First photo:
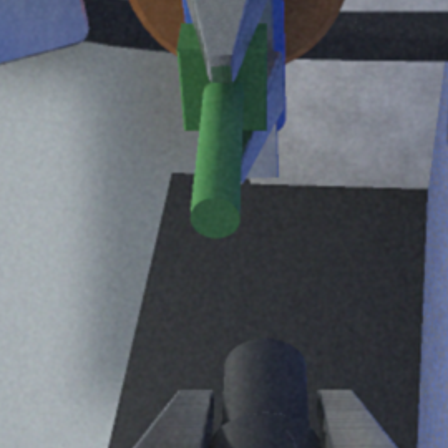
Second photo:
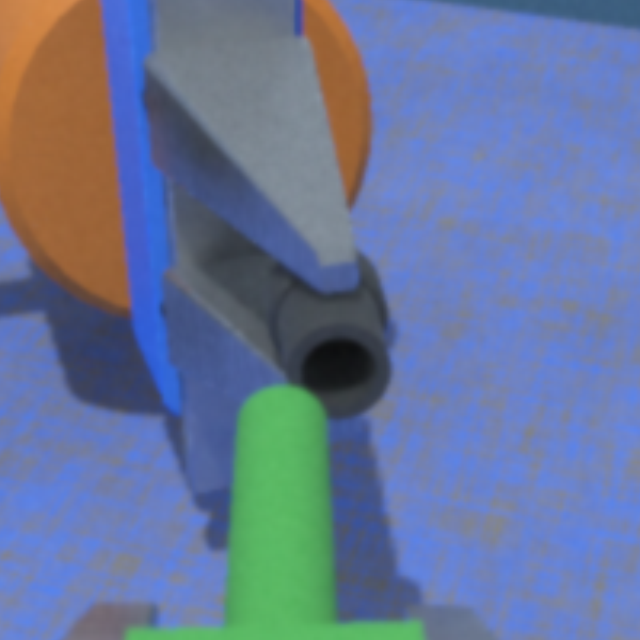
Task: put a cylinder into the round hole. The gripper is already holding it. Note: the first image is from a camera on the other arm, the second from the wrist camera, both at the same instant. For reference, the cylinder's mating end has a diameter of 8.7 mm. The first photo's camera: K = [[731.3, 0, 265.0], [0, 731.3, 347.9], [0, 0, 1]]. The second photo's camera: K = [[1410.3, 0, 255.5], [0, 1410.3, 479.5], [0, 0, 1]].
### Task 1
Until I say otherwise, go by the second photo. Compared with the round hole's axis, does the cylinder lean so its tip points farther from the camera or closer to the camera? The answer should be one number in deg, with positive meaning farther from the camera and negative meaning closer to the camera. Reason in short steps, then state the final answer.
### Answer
Tip at [282, 426]
30 mm back along its center line: [280, 606]
If it were straight, that would be at [302, 606]
The difference has a component of 3.8 px closer to the camera
At about 10.62 px/mm, that's 3.8 / 10.62 = 0.4 mm
Its back end leans asin(0.4 / 30) = 1° that way, so its tip points farther from the camera
=> 1
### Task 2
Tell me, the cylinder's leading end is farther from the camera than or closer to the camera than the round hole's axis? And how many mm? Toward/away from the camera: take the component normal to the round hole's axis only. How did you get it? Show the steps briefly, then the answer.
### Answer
The second photo: tip at [282, 426], round hole at [338, 372]
The first photo: tip at [215, 218], round hole at [265, 368]
Let g be the gap along the axis, d the offset away from the second photo's camera, and s the offset to the right in the second photo
s ≈ -6.8 mm
In the second photo it looks 3.9 mm out along the axis: 0.44 g + 0.9 d + 0.04 s = 3.9
In the first photo it looks 26.3 mm out along the axis: 0.71 g - 0.08 d - 0.7 s = 26.3
Solving: g = 29.2 mm, d = -9.7 mm
=> closer, 9.7 mm
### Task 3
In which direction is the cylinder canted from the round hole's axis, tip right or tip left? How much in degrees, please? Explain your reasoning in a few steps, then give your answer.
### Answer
Tip at [282, 426]
30 mm back along its center line: [280, 606]
If it were straight, that would be at [302, 606]
The difference has a component of 21.3 px left
At about 12.92 px/mm, that's 21.3 / 12.92 = 1.6 mm
Its back end leans asin(1.6 / 30) = 3° that way, so its tip points right
=> right, 3°
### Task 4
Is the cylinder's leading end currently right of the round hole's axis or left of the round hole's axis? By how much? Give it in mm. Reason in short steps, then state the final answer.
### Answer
Tip at [282, 426], round hole at [338, 372]
Gap along the axis ≈ 29.4 mm
Pushed straight in, it lands at [268, 306]
Its miss has a component of 58.7 px left
Scale that way ≈ 8.67 px/mm
Offset = 58.7 / 8.67 = 6.8 mm
=> left, 6.8 mm
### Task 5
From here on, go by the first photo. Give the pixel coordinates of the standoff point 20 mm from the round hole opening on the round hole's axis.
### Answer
[265, 286]
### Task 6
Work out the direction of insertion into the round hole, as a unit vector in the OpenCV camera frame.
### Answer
[0.00, 0.69, -0.72]
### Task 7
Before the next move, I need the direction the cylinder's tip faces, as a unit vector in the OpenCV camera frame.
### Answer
[0.01, 0.73, -0.69]
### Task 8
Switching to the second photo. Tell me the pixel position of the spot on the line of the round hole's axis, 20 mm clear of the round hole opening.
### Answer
[355, 455]
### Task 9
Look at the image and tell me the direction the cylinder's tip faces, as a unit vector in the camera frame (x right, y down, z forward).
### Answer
[0.02, -0.50, 0.87]
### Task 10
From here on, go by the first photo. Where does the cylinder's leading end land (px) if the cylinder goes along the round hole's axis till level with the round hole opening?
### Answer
[205, 330]
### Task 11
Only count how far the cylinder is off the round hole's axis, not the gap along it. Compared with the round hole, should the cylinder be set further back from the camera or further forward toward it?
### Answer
Further back
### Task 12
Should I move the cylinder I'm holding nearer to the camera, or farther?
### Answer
I should move it farther.
